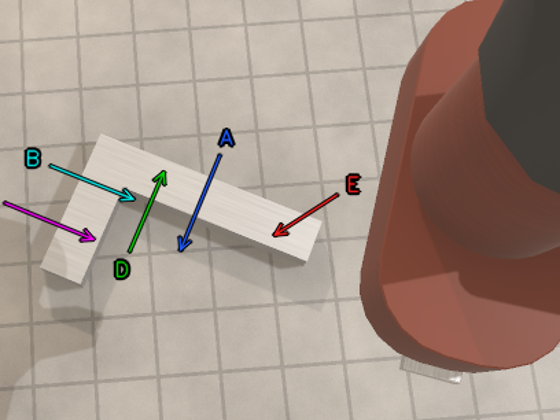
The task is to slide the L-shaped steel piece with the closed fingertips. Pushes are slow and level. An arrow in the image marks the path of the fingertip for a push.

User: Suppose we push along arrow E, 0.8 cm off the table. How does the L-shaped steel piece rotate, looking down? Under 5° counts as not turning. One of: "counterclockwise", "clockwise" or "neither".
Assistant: clockwise
